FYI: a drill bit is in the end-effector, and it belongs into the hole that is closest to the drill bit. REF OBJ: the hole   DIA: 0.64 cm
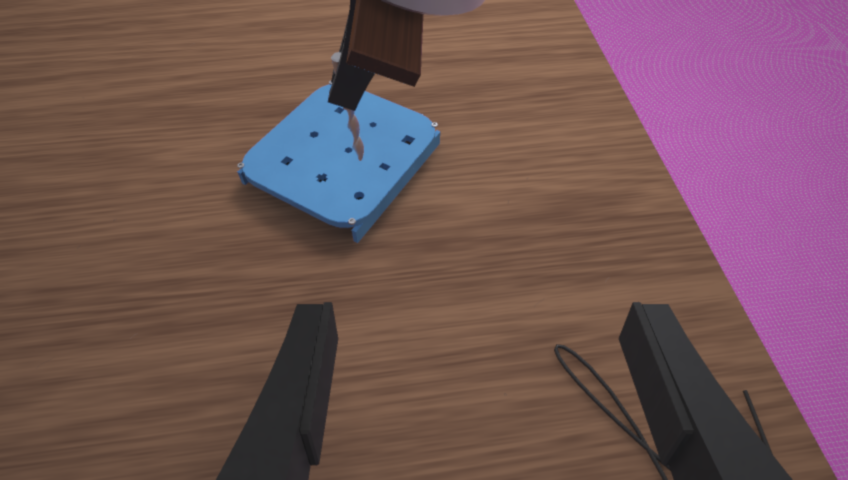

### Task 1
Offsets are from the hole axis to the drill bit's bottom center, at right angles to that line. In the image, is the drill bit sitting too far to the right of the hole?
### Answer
Yes
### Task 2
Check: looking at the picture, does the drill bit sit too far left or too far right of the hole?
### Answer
Too far right
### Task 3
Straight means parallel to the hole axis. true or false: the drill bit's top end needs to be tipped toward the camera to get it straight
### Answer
false
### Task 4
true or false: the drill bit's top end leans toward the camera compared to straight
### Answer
true
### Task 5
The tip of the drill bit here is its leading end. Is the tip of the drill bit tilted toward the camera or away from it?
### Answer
away
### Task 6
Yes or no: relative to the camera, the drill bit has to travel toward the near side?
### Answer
No
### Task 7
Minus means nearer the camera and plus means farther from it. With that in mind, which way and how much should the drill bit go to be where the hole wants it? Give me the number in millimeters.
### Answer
+5.9 mm
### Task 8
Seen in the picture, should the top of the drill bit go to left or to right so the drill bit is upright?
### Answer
right
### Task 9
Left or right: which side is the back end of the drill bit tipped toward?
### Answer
Left
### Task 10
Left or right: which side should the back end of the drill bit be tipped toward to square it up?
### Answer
Right
